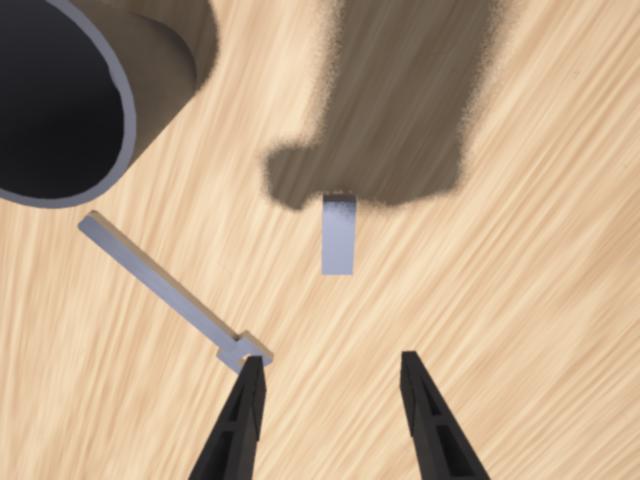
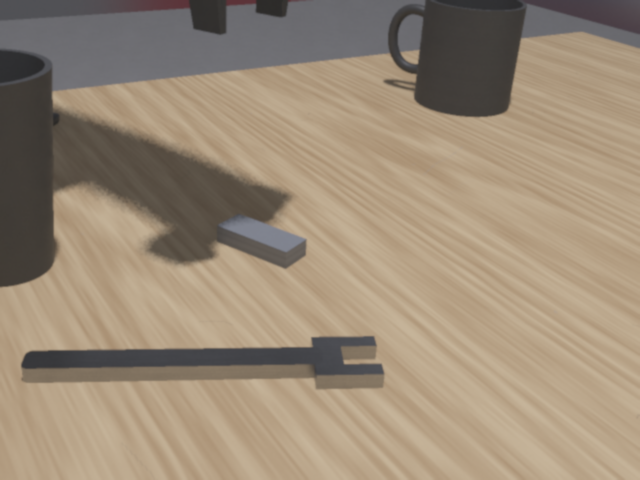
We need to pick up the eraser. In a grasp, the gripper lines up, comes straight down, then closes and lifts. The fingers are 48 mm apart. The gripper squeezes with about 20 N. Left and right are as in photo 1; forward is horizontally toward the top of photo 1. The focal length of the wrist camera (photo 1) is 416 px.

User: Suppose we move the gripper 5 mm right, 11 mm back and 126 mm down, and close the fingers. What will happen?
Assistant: It's held firmly, and lifts cleanly.

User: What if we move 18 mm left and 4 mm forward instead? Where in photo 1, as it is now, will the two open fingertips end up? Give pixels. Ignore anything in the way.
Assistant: (211, 363) and (348, 359)

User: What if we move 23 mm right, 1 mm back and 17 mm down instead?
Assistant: (327, 343) and (450, 339)

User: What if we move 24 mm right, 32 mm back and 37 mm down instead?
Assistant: (330, 365) and (432, 362)

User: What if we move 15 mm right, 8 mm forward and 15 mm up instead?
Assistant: (305, 390) and (459, 386)

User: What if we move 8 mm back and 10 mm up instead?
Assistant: (262, 411) and (403, 407)

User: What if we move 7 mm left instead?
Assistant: (243, 373) and (379, 369)

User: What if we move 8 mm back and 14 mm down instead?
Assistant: (270, 361) and (392, 357)
